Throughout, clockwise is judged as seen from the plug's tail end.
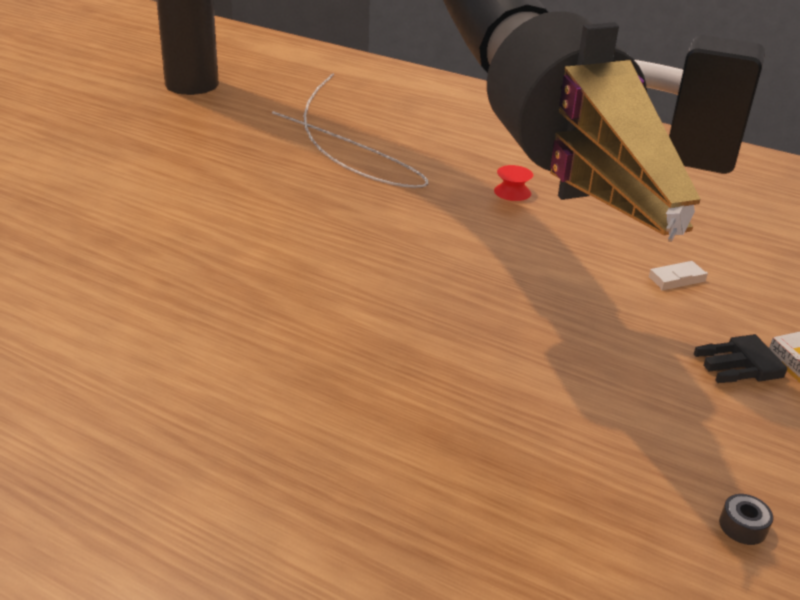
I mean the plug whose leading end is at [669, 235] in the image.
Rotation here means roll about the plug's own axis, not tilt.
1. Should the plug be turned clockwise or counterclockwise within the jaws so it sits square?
Counterclockwise
